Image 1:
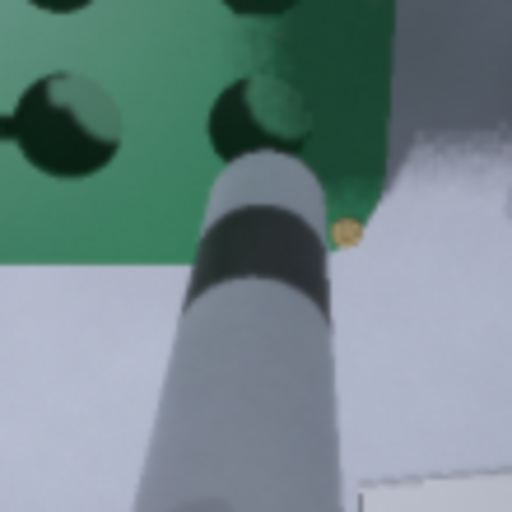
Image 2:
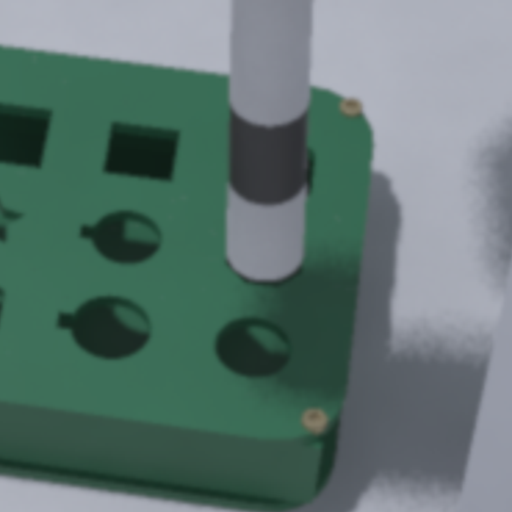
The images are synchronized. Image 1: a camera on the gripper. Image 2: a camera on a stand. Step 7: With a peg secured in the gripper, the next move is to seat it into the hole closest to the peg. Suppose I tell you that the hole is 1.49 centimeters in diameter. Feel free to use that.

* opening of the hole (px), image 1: (259, 126)
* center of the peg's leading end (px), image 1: (266, 208)
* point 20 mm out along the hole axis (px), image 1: (263, 166)
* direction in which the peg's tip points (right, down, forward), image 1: [0.06, -0.38, 0.92]
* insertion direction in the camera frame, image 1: [0.00, -0.39, 0.92]
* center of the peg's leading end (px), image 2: (264, 251)
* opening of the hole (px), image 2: (252, 347)
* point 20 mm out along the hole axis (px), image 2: (261, 281)
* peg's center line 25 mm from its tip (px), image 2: (267, 160)
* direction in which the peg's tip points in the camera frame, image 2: [0.07, 0.69, 0.72]
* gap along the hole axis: 31 mm
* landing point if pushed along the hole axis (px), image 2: (251, 355)
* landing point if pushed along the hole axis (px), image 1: (258, 140)

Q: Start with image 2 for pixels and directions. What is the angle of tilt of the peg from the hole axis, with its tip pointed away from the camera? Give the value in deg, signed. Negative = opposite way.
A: -1

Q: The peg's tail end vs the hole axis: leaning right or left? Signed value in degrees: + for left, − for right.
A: 4

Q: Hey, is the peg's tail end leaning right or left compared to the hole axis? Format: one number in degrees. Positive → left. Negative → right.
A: 4

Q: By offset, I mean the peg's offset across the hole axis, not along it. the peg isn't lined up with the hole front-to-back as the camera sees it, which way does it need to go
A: back, away from the camera

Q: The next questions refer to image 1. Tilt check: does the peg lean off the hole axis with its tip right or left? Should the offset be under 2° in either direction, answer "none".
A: right
